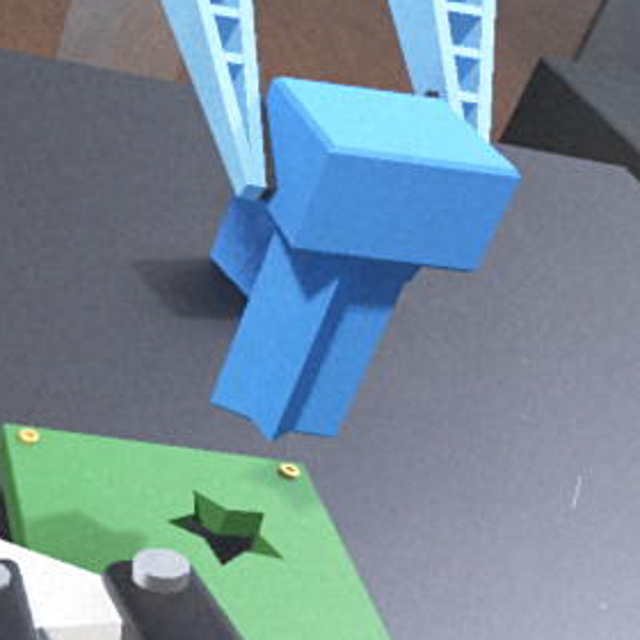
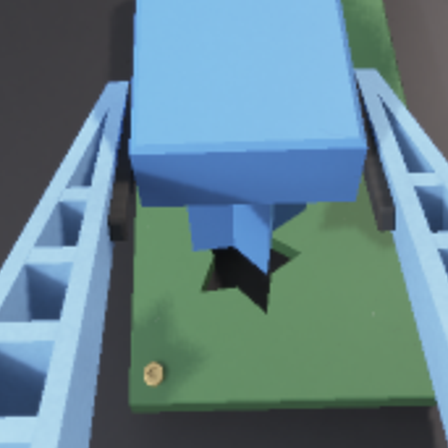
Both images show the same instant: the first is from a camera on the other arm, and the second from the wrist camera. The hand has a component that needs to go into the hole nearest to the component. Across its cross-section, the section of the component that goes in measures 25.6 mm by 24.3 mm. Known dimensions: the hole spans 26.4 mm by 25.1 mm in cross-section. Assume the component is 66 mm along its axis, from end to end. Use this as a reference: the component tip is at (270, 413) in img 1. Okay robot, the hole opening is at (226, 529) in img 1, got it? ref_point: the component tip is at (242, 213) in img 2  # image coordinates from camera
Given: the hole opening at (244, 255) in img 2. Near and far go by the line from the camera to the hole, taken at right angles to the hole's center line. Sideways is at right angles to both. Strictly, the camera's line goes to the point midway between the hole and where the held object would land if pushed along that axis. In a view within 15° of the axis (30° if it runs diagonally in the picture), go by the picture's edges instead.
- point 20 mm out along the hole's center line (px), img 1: (257, 457)
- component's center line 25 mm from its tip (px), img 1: (312, 312)
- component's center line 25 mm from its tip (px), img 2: (242, 161)
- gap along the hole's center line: 30 mm
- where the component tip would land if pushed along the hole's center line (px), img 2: (246, 264)
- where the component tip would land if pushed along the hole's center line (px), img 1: (222, 522)
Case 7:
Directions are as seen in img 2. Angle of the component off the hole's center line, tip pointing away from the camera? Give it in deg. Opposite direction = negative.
0
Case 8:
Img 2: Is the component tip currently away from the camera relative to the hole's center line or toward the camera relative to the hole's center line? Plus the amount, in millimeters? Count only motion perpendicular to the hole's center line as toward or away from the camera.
toward, 2 mm
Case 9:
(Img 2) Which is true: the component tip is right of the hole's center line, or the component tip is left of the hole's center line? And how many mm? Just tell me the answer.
0 mm
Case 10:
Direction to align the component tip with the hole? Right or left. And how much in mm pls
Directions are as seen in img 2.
0 mm
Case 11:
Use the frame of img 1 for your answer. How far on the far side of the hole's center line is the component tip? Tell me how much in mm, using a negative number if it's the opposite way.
2
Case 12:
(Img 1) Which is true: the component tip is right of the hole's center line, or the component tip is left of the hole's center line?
left
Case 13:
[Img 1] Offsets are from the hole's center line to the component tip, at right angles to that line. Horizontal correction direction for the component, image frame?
right
